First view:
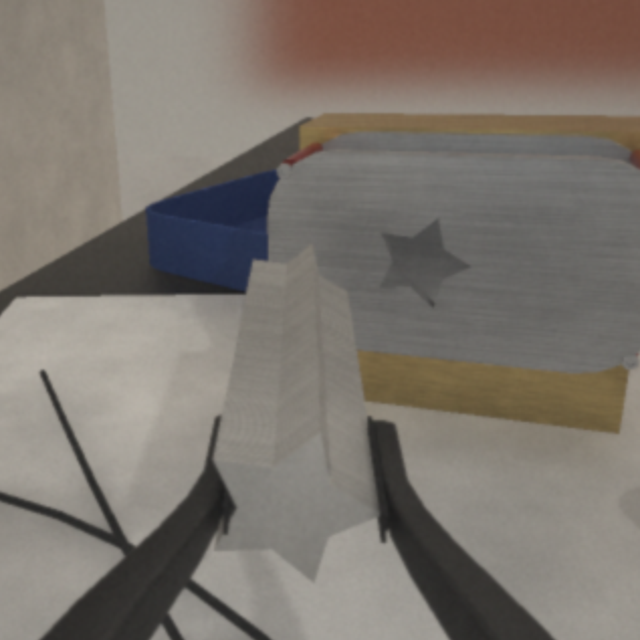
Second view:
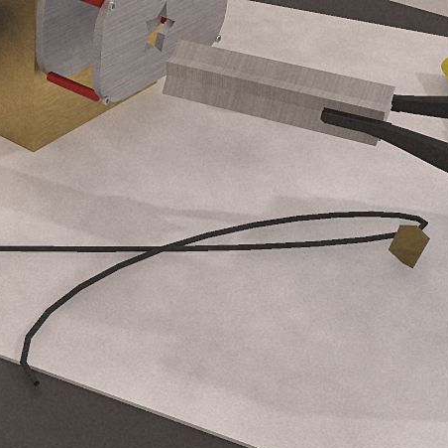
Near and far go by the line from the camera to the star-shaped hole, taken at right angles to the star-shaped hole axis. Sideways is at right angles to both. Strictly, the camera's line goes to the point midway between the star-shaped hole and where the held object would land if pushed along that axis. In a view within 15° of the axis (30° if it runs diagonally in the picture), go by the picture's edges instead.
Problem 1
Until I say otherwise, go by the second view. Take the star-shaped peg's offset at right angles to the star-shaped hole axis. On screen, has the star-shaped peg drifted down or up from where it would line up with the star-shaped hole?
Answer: Down
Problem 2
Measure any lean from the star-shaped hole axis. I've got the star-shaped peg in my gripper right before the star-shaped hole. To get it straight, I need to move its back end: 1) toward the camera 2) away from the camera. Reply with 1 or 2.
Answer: 1
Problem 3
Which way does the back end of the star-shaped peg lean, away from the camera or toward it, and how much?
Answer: Away from the camera, 13 degrees.
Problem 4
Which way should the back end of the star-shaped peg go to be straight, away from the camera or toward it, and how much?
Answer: Toward the camera, 13 degrees.
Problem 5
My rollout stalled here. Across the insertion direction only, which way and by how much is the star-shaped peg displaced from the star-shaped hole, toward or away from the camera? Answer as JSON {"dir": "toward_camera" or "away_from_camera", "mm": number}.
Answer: {"dir": "toward_camera", "mm": 23.9}
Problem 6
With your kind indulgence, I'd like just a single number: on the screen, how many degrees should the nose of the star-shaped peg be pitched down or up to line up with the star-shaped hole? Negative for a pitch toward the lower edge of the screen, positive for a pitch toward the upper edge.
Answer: +7°
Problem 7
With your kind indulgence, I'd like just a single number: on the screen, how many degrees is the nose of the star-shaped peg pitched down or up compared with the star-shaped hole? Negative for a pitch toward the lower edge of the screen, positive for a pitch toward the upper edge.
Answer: -7°
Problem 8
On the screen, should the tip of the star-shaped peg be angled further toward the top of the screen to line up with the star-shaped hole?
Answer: Yes
